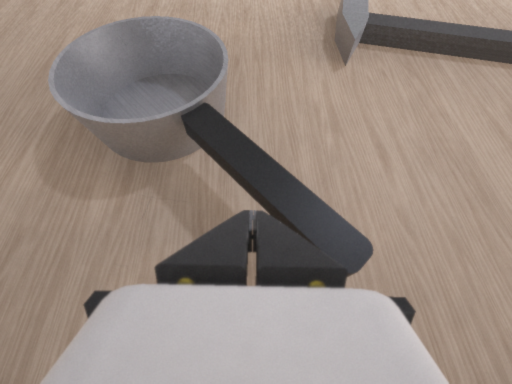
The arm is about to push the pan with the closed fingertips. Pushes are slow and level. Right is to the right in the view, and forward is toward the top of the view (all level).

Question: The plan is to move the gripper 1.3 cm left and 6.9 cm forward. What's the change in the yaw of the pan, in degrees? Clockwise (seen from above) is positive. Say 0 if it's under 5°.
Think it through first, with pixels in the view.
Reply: The push goes from [252, 220] to [234, 127].
In the view, it goes mostly up.
The center of mass is at [163, 102]. Projected to the push's height, it's at [155, 81].
The push's line passes right of the center of mass.
Pushing up, right of the center of mass, turns it counterclockwise.
Answer: -19
